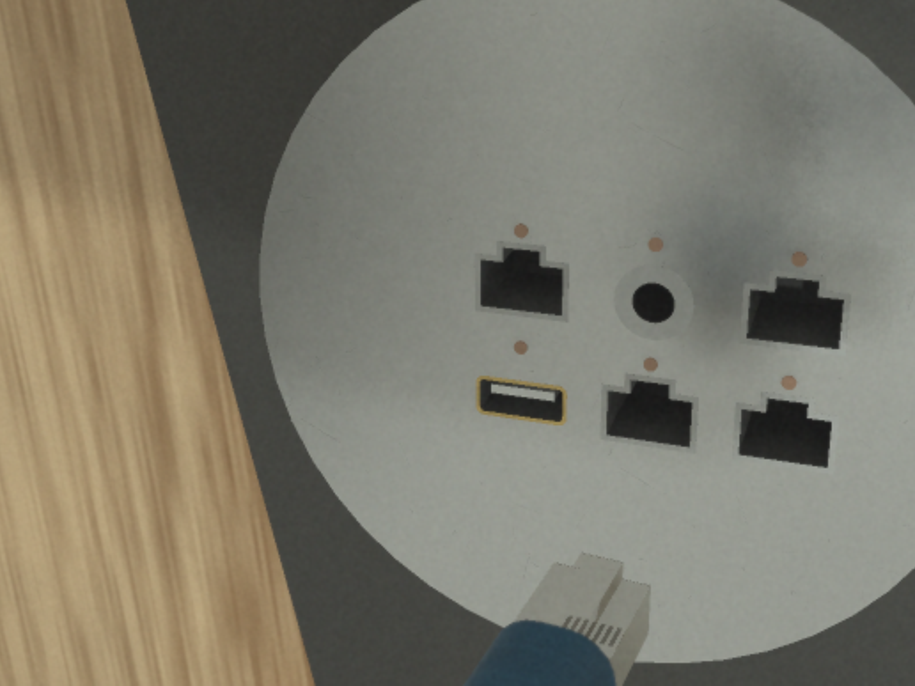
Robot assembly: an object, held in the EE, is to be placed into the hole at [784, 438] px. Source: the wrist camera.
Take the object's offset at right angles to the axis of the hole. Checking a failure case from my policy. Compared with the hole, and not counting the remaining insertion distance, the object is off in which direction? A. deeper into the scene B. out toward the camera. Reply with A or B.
A
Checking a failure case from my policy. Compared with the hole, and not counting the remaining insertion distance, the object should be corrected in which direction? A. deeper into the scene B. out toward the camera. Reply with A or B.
B
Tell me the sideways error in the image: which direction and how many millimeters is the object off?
Left, 15 mm
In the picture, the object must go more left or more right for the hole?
More right
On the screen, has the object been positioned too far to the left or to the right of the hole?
It has been positioned too far to the left.
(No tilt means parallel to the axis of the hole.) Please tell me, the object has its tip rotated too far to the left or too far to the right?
Too far to the right.
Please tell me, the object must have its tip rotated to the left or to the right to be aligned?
To the left.
